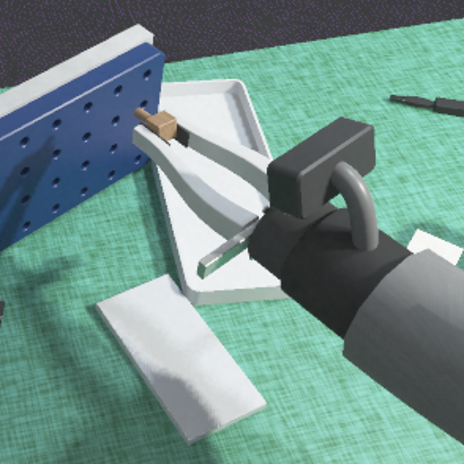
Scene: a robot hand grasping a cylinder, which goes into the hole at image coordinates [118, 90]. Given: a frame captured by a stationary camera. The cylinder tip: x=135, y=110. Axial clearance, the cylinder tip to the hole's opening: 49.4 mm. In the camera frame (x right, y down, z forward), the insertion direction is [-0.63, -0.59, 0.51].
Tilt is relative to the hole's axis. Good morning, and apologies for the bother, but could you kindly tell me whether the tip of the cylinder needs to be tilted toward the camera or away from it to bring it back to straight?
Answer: Toward

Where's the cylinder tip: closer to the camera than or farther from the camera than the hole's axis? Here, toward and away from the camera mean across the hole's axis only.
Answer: closer

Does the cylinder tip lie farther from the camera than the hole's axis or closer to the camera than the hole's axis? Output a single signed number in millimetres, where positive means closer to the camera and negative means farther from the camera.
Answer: 42.5
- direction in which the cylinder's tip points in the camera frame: [-0.55, -0.51, 0.67]
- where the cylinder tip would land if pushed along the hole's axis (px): x=89, y=75
